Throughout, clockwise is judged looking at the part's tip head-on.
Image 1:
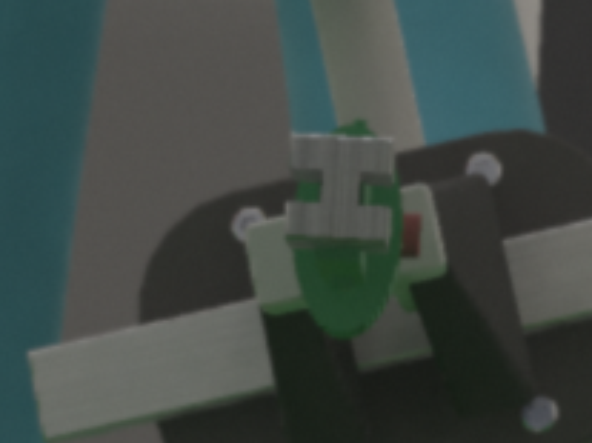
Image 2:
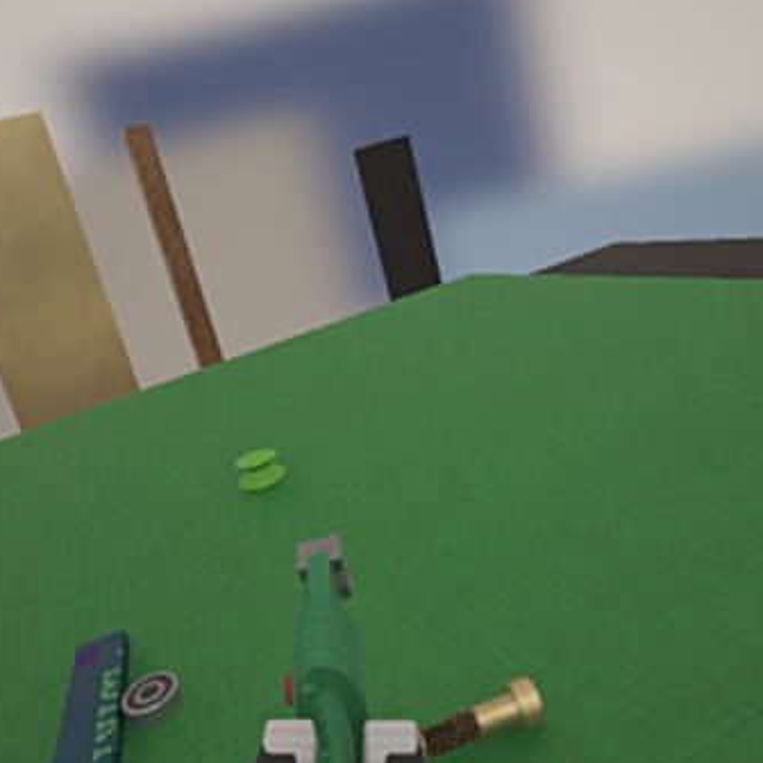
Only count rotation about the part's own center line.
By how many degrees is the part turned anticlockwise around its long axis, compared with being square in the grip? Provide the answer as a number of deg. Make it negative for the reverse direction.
-16
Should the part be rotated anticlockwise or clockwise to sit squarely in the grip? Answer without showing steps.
Anticlockwise
